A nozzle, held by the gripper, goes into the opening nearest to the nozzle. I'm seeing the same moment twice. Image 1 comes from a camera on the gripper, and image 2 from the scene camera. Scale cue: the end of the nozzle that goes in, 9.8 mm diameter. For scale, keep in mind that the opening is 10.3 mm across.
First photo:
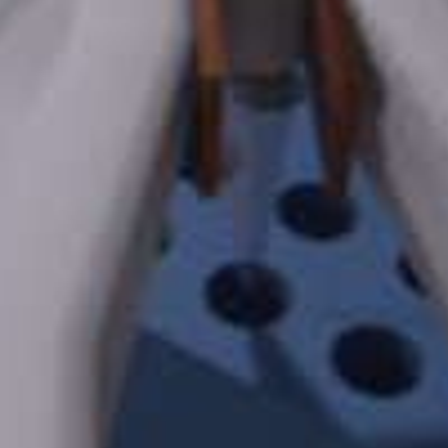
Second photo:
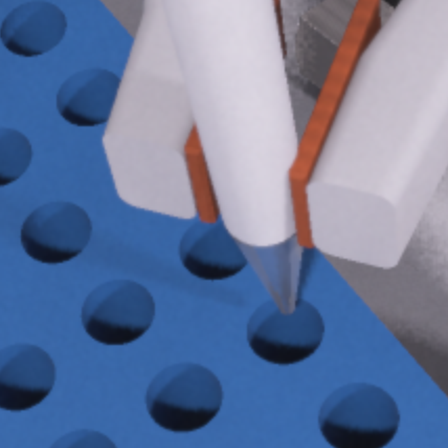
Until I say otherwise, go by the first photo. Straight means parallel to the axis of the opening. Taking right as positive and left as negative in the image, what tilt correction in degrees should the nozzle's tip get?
-2°
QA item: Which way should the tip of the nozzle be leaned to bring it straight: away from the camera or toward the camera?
The tip should be leaned 6° away from the camera.
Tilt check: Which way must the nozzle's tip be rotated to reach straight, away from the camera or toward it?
The tip must be rotated 6° away from the camera.
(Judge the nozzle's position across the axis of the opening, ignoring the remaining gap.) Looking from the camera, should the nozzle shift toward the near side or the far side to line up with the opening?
Far side
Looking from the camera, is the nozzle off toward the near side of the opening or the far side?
Near side
